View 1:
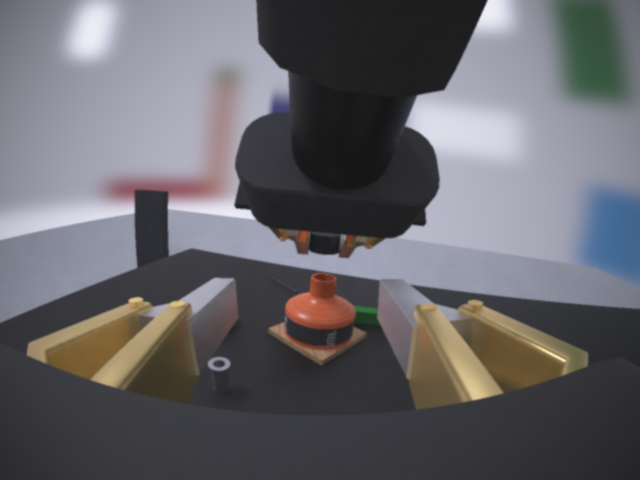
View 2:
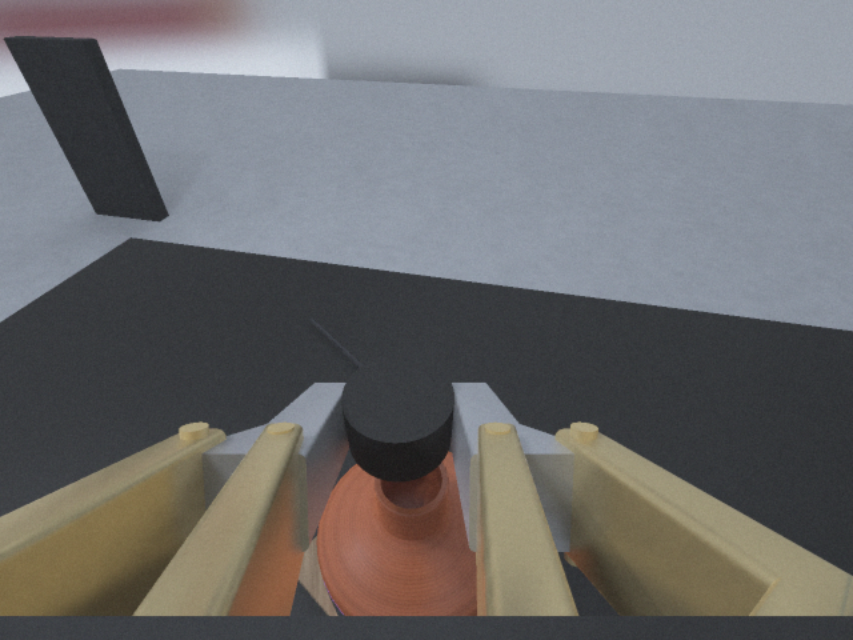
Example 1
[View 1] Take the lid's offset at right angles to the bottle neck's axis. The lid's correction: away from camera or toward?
Away from the camera.
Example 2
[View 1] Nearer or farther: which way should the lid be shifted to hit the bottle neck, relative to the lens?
Farther
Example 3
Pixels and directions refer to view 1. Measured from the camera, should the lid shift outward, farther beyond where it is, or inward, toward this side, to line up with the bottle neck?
Outward
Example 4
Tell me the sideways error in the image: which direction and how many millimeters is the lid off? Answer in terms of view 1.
Left, 2.5 mm
